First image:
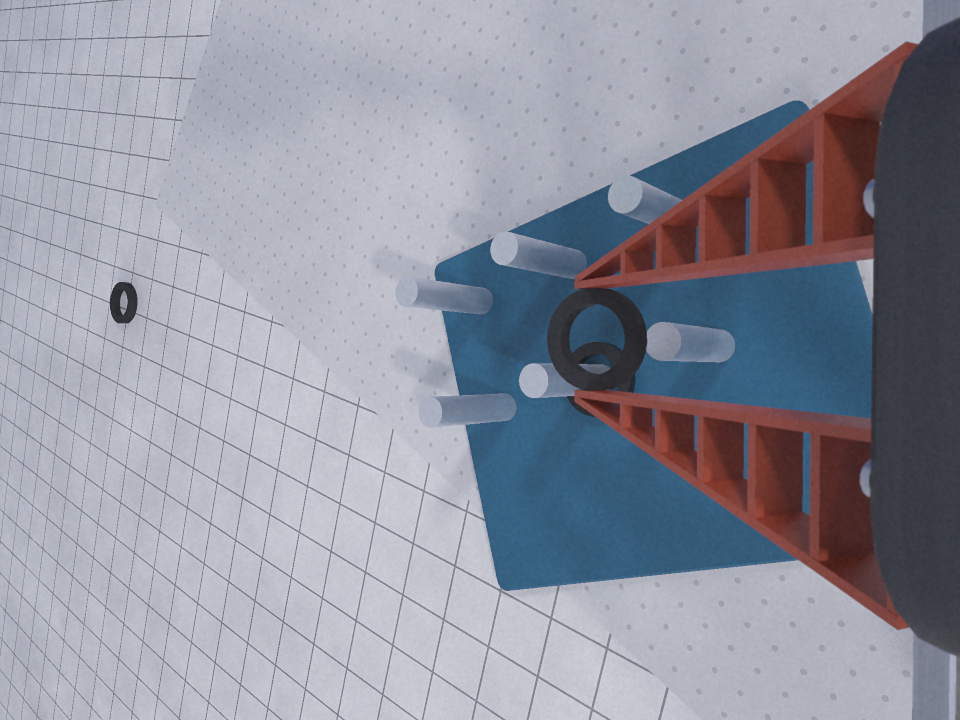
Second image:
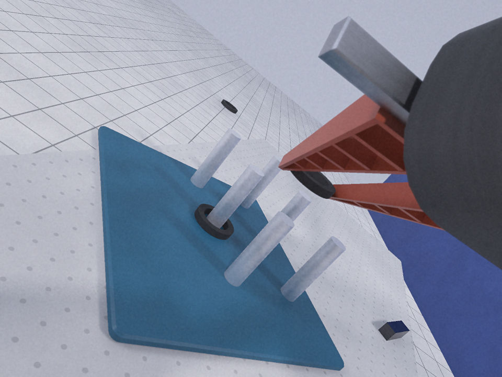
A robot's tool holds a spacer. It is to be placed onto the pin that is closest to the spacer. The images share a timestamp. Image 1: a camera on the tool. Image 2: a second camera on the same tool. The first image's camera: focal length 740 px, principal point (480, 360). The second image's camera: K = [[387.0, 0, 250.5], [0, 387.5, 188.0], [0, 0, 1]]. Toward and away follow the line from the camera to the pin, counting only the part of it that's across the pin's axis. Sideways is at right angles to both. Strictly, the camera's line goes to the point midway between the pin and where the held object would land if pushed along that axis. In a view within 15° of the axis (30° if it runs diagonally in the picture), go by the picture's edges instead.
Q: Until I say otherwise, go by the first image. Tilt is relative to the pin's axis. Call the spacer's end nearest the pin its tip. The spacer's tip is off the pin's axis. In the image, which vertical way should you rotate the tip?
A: Down
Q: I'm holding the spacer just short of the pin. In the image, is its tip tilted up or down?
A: Up
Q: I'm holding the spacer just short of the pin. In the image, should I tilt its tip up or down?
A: Down
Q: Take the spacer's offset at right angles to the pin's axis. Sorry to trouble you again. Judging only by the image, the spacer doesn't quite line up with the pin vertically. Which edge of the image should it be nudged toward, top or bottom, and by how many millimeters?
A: Top, 0.7 mm
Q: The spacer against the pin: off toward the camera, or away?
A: away
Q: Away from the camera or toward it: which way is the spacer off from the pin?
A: away
